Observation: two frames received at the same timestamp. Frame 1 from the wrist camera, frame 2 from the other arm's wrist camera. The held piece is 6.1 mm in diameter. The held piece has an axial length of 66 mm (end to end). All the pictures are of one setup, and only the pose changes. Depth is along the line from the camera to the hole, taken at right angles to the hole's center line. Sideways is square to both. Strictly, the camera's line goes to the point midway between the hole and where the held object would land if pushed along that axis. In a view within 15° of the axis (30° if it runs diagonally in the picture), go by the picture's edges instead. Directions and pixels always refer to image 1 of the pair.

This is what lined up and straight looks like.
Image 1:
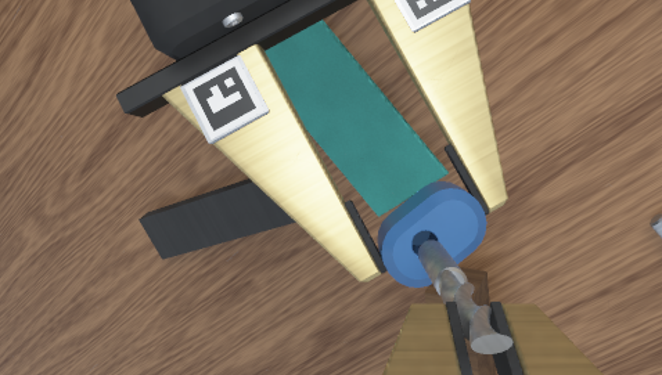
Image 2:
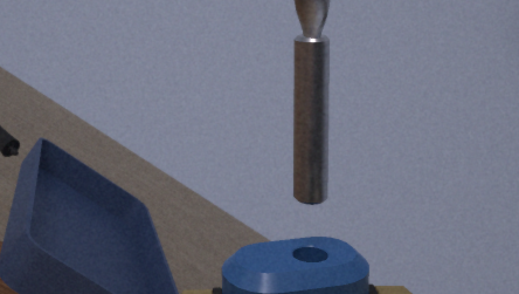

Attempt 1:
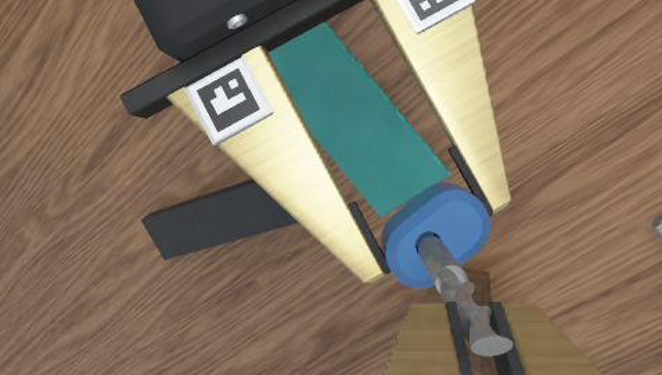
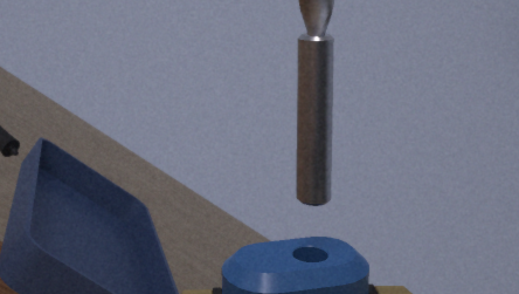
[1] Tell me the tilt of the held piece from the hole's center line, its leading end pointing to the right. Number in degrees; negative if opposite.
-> 0

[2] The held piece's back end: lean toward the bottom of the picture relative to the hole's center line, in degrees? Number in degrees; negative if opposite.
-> 1

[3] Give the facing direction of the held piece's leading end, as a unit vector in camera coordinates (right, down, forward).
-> [-0.04, 0.04, 1.00]

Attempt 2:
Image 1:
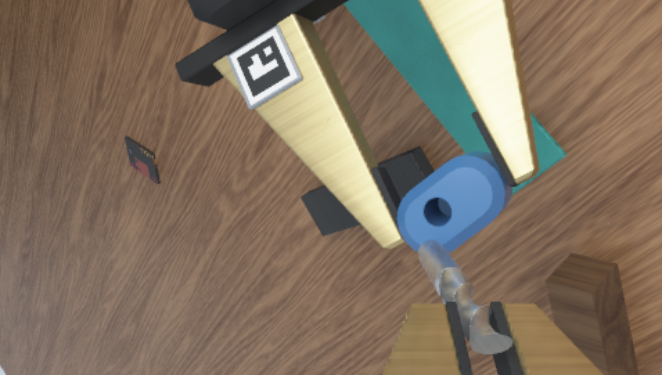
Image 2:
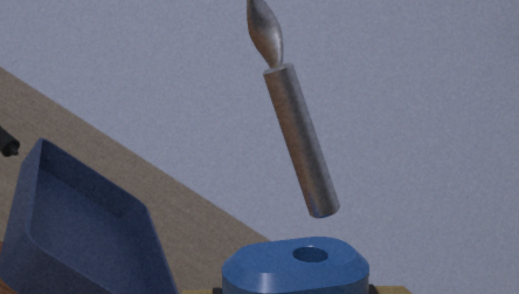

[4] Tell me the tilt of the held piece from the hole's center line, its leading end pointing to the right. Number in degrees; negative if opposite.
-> -19

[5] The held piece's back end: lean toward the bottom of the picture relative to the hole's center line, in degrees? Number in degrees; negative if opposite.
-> 0

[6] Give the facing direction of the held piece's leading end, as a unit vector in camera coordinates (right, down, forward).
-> [-0.04, 0.06, 1.00]

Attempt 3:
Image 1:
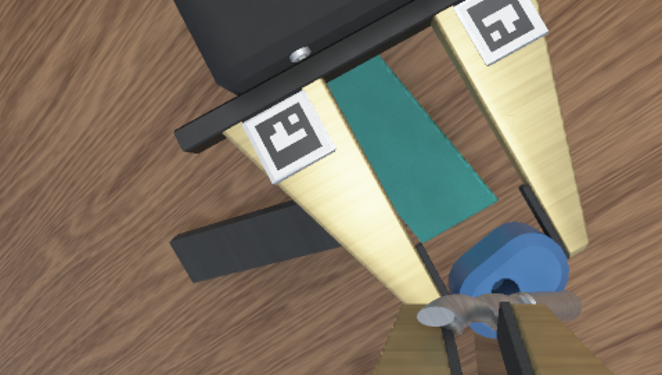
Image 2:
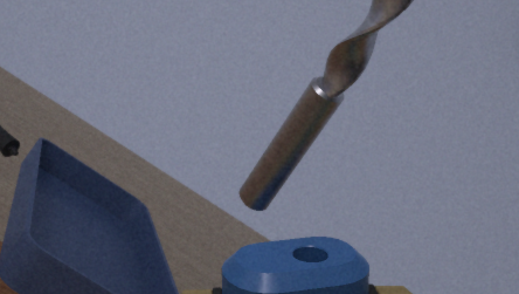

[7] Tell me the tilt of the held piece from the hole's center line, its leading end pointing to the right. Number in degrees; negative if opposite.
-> 33

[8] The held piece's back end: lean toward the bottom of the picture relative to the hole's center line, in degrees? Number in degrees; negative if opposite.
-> -11

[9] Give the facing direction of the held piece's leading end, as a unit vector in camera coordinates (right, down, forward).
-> [0.50, 0.24, 0.83]

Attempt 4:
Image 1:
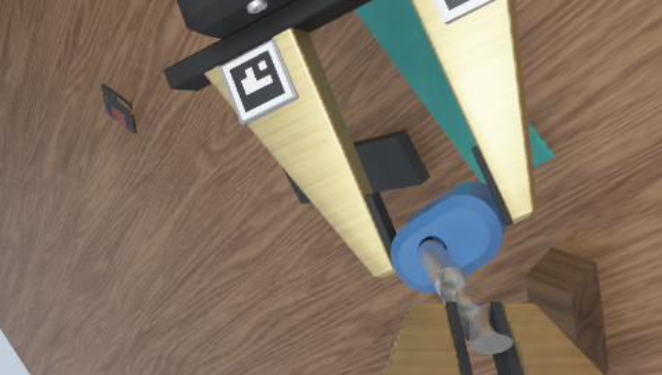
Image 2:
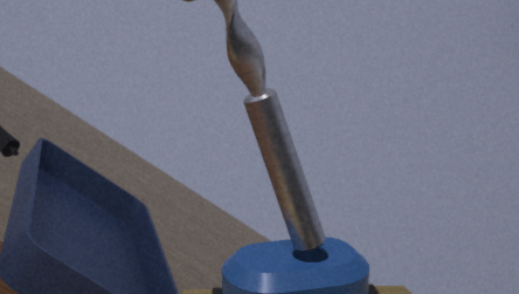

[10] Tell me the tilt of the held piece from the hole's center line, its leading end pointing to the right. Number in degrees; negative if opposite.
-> -17

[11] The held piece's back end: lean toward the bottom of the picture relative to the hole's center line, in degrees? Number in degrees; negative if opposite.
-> -5

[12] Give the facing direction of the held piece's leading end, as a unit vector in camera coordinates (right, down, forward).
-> [-0.04, 0.06, 1.00]

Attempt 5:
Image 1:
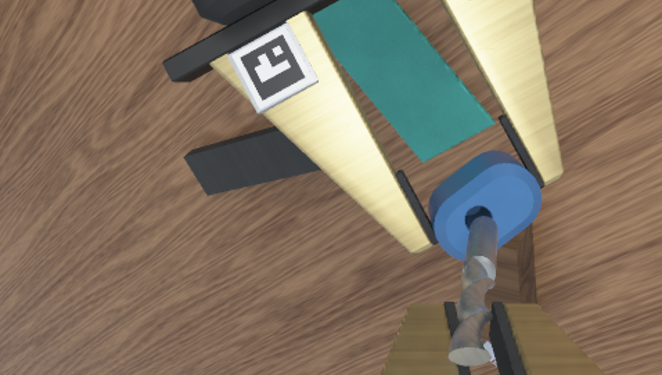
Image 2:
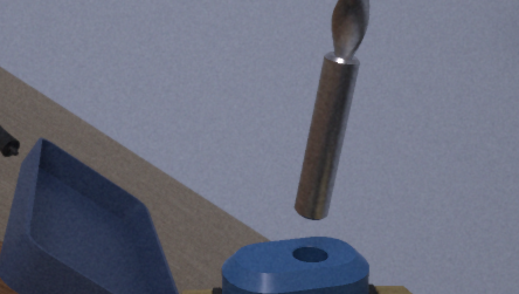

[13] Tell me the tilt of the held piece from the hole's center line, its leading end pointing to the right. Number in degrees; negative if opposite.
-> 9

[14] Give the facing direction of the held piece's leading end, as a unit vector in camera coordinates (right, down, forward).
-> [0.18, -0.05, 0.98]
